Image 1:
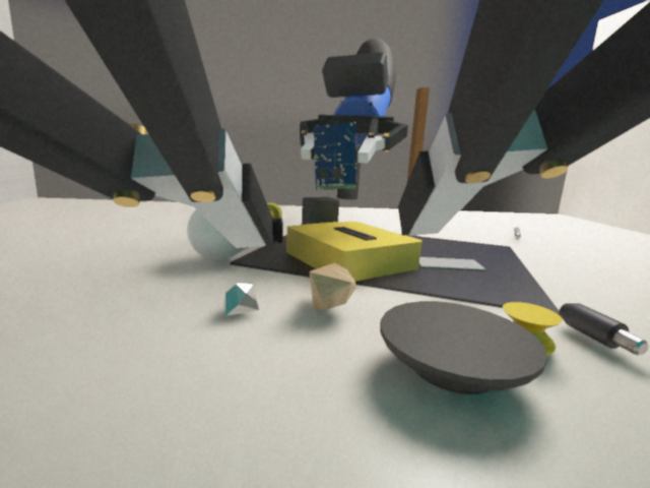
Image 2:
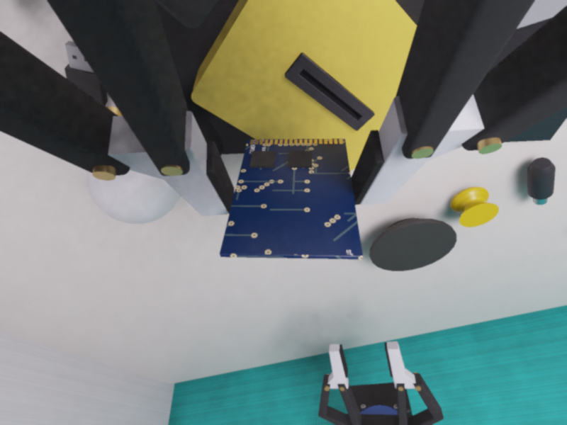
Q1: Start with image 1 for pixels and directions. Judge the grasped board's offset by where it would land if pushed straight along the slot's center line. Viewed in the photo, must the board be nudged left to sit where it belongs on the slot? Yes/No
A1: No
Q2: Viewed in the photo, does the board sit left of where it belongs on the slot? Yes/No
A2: Yes
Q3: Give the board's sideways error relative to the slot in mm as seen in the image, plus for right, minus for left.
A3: -20.1 mm
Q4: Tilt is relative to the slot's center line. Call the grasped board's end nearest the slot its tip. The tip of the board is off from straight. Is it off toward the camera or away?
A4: toward
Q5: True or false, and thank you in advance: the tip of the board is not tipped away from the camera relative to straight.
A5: True
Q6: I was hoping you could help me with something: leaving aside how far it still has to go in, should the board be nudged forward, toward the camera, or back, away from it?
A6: forward
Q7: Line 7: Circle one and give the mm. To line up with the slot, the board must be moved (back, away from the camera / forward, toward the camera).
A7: Forward, toward the camera, 7.8 mm
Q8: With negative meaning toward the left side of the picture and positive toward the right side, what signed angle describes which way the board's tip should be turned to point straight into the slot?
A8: -5°
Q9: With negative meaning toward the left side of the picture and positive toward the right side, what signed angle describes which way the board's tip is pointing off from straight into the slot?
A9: +5°
